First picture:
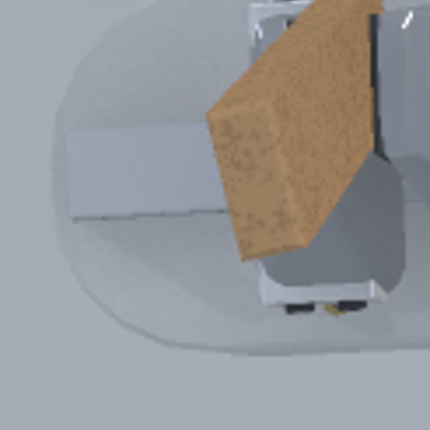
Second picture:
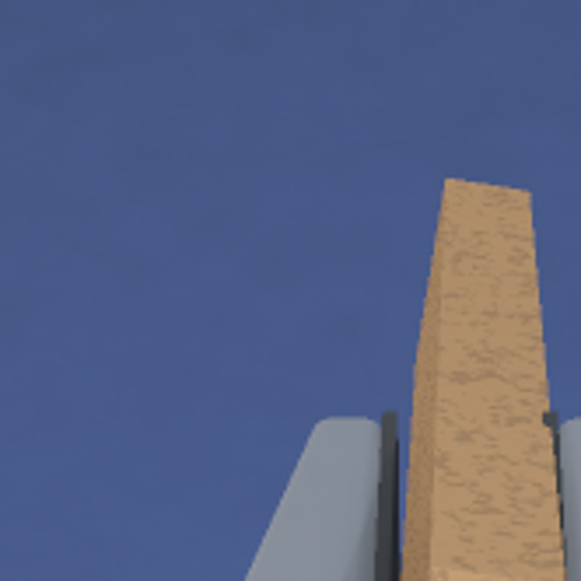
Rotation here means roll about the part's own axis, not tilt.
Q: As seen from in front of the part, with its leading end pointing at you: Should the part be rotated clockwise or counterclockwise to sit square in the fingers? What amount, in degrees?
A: 9° clockwise
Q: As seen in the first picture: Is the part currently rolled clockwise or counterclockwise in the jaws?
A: Counterclockwise
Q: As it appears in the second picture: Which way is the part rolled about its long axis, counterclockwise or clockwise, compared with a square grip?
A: Clockwise
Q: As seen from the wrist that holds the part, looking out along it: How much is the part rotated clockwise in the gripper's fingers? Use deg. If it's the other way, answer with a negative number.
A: +9
